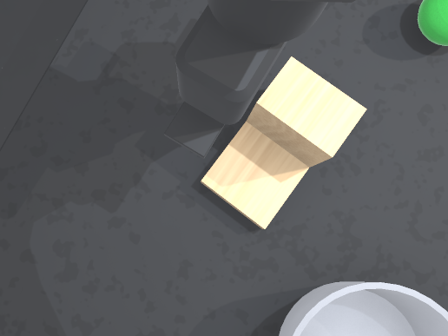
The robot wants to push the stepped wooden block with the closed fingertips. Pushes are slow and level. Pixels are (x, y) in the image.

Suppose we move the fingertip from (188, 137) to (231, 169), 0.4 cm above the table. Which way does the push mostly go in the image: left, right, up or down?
right

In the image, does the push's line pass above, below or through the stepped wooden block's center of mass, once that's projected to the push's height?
Below it

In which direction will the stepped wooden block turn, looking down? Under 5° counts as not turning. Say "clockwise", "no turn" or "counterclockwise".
counterclockwise
